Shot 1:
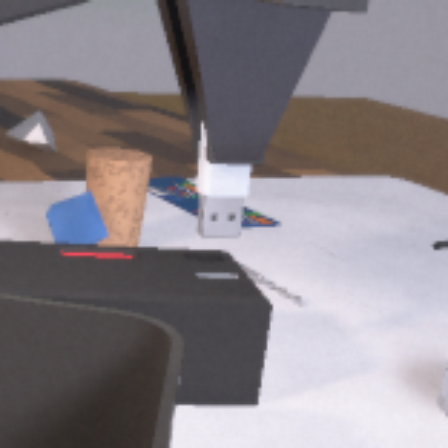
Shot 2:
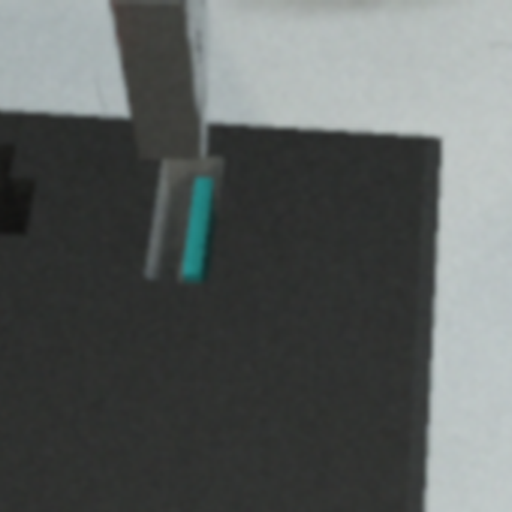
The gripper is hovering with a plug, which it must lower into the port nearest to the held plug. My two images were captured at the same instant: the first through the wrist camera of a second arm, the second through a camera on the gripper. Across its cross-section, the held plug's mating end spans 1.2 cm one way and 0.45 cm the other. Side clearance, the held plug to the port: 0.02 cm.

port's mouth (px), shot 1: [217, 275]
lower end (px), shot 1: [218, 234]
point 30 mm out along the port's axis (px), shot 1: [229, 175]
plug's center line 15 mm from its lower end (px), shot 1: [223, 183]
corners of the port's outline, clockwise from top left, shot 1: [195, 272], [235, 273], [239, 279], [198, 277]
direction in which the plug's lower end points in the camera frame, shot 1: [-0.06, 0.97, 0.22]
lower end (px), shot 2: [174, 90]
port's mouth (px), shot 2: [185, 216]
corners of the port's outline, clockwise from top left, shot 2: [164, 153], [224, 157], [208, 282], [145, 278]
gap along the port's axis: 13 mm
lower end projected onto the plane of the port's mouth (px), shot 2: [191, 230]
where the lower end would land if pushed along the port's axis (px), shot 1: [213, 276]
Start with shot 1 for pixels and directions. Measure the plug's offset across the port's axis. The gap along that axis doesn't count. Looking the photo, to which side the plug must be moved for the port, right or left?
Right
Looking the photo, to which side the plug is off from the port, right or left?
Left
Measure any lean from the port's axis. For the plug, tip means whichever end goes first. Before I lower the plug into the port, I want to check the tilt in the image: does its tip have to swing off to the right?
No
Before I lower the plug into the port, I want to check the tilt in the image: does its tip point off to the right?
Yes
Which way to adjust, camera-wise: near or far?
Far.
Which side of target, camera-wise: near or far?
Near.
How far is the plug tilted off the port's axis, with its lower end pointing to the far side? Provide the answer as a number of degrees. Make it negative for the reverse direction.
0
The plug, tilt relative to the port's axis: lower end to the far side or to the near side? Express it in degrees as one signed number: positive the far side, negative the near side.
0
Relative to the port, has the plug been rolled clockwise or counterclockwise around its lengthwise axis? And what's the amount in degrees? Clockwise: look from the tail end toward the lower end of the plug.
counterclockwise, 4°
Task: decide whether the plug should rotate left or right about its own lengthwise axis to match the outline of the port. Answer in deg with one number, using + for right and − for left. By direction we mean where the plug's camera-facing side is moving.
-4
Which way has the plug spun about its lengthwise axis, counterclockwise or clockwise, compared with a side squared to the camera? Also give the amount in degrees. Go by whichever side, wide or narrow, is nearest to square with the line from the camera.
Hard to tell from this view: probably between 6° counterclockwise and 38° counterclockwise. I'd look again from closer, or from another side.
